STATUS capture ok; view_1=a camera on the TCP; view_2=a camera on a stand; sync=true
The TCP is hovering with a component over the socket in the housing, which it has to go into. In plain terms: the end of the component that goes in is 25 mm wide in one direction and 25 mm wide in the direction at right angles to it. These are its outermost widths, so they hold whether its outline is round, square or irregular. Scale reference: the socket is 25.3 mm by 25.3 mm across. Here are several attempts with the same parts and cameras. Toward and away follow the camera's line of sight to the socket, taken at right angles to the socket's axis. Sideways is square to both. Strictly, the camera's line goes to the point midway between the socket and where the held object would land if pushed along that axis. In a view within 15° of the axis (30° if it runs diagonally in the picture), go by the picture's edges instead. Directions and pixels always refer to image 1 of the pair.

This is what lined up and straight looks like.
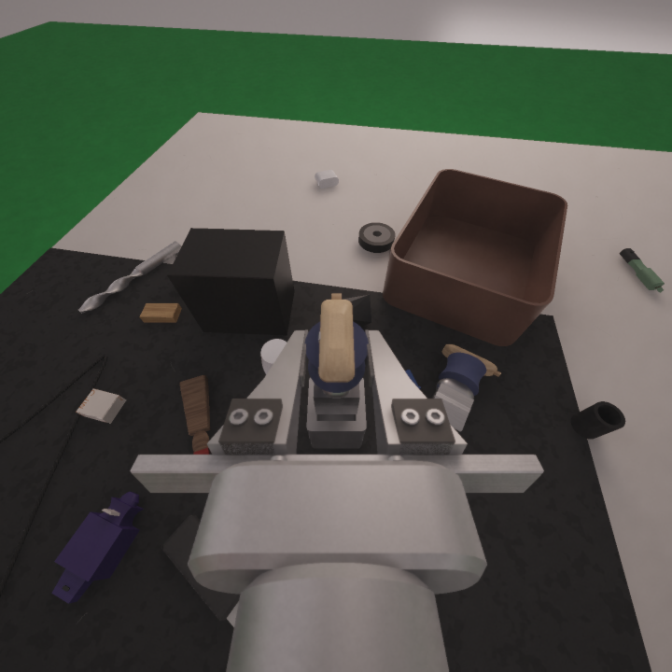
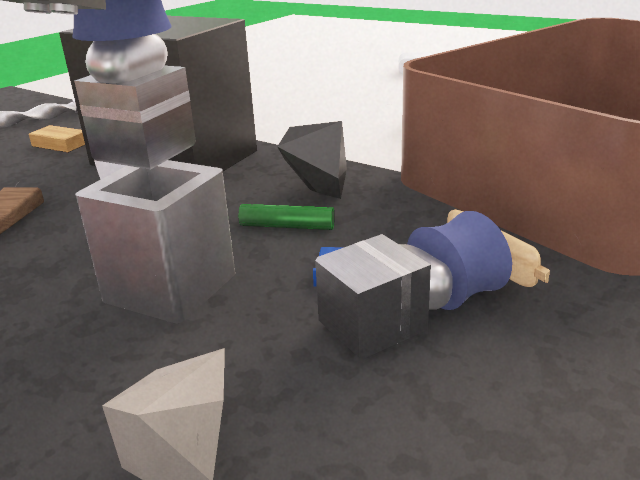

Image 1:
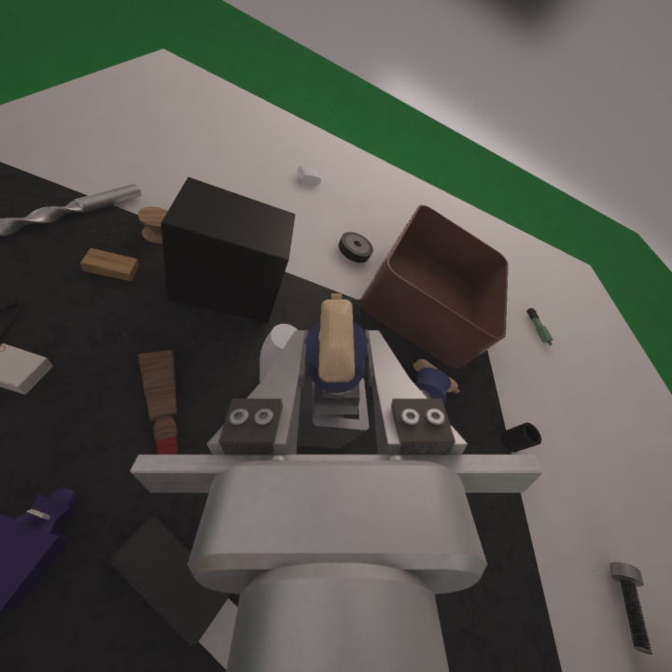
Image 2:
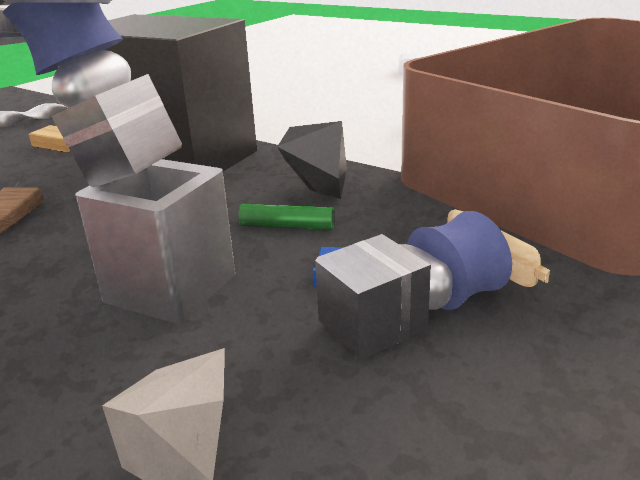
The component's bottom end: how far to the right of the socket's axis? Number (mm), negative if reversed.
-3.2
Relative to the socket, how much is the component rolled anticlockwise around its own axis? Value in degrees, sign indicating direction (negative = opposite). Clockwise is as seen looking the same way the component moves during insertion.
-2.1
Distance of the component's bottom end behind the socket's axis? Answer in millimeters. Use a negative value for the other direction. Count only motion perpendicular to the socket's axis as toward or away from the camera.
-3.4
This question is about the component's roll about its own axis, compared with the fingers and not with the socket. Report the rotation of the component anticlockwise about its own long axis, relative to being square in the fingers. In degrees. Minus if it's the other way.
0.0
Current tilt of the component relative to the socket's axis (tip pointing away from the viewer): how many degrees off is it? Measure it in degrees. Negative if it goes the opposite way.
15.6
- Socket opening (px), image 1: [340, 399]
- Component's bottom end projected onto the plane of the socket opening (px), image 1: [333, 398]

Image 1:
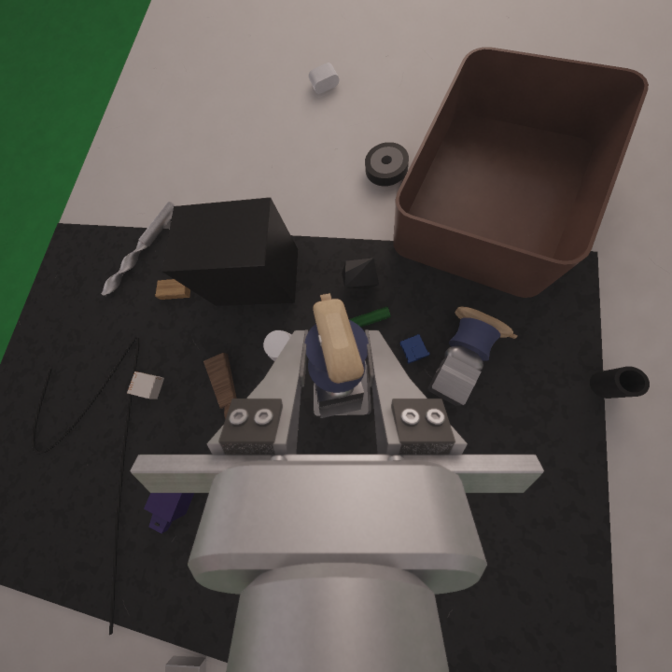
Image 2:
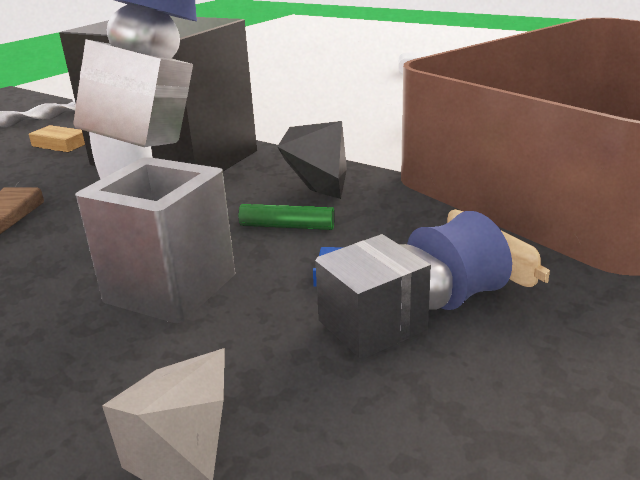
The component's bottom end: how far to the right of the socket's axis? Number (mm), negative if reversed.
0.4
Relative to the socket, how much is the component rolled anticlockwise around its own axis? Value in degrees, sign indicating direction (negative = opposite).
12.7
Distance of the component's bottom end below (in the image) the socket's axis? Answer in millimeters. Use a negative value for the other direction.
7.0
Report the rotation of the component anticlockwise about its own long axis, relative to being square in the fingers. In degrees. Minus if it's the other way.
12.7
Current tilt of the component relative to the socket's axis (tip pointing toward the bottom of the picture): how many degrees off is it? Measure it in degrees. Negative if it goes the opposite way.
19.6
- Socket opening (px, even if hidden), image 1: [340, 387]
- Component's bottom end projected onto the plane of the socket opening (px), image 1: [340, 397]

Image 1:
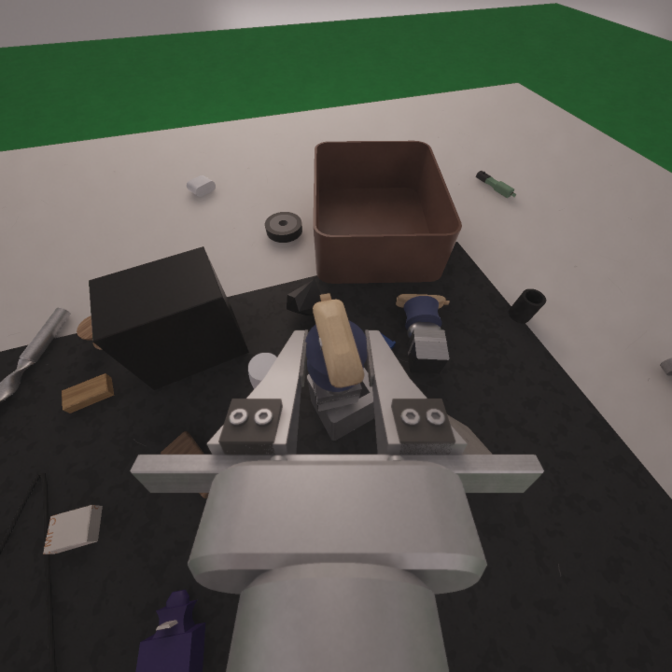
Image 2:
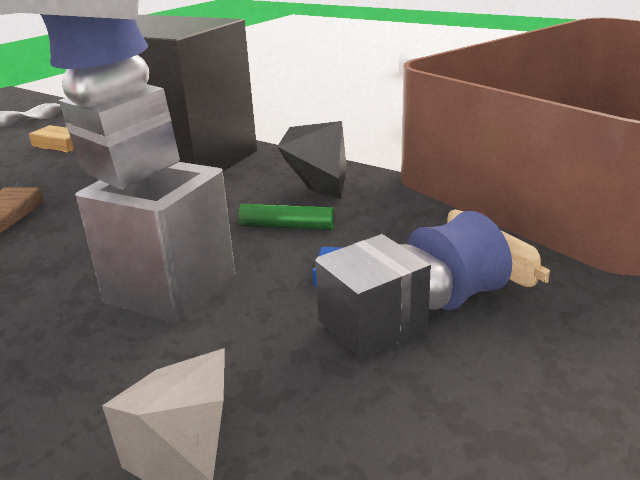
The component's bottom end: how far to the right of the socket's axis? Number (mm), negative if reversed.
-6.6
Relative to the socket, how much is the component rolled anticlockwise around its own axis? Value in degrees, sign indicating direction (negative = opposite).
-15.6
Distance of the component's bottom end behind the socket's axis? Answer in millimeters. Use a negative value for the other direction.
-4.3
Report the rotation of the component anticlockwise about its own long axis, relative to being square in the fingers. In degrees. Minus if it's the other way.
13.5
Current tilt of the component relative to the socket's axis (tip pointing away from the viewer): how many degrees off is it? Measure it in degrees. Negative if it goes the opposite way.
4.2
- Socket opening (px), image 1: [343, 385]
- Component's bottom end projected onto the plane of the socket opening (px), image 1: [333, 391]

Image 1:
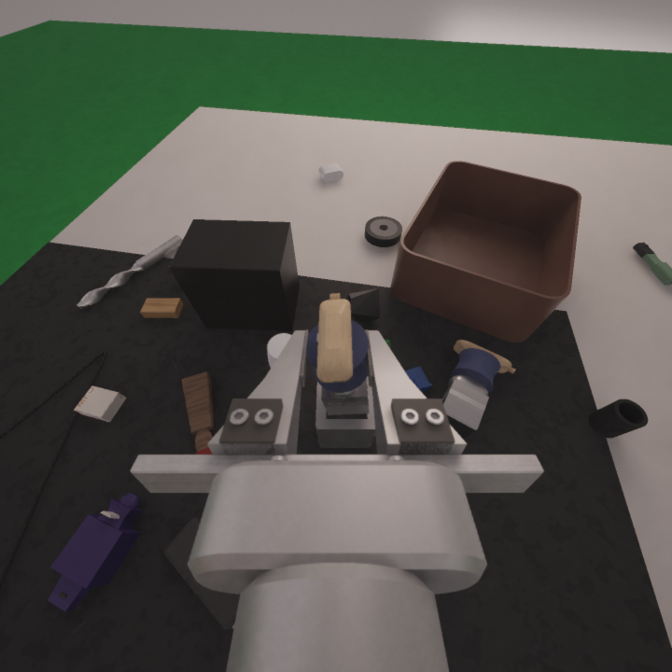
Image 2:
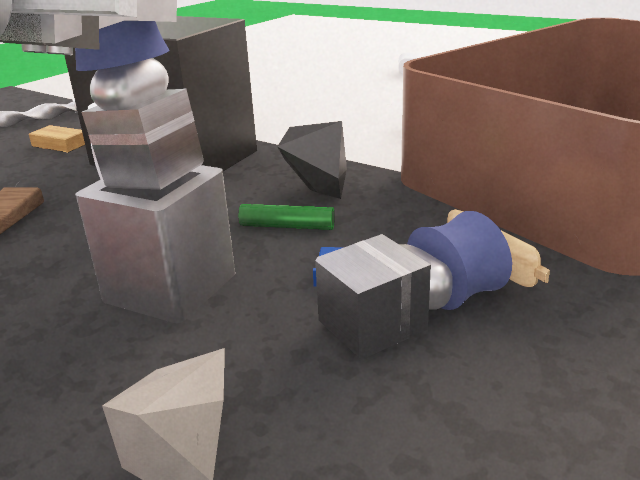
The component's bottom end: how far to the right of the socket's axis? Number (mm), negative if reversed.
1.0
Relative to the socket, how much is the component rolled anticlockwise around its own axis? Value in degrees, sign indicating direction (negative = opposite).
0.0
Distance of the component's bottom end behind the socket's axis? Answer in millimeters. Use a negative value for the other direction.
1.9
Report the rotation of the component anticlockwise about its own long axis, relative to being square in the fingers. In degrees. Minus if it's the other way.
0.0
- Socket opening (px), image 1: [346, 399]
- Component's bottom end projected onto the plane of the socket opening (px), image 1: [348, 396]

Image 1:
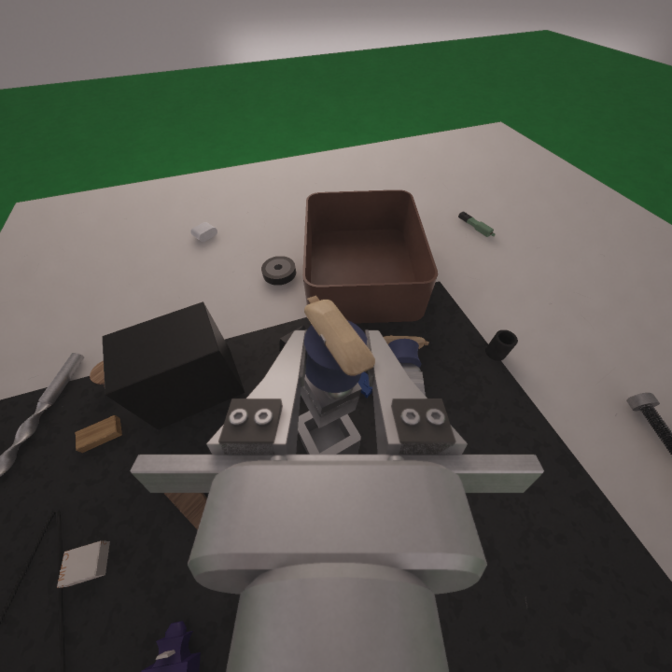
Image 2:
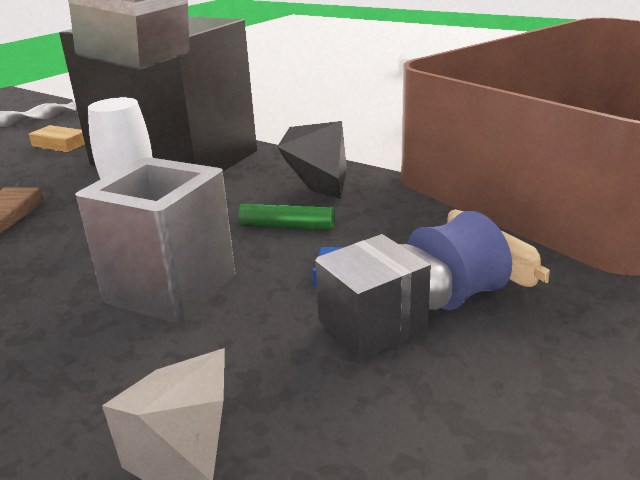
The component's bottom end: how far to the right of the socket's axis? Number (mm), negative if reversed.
2.2
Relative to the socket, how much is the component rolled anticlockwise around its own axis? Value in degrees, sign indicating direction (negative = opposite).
0.5
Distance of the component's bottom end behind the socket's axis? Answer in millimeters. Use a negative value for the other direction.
1.2
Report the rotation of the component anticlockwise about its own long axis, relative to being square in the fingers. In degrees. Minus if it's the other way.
29.9
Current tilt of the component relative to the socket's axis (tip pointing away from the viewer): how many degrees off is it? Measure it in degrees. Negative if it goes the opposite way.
-3.1
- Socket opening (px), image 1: [326, 428]
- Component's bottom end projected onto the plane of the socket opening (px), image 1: [329, 426]
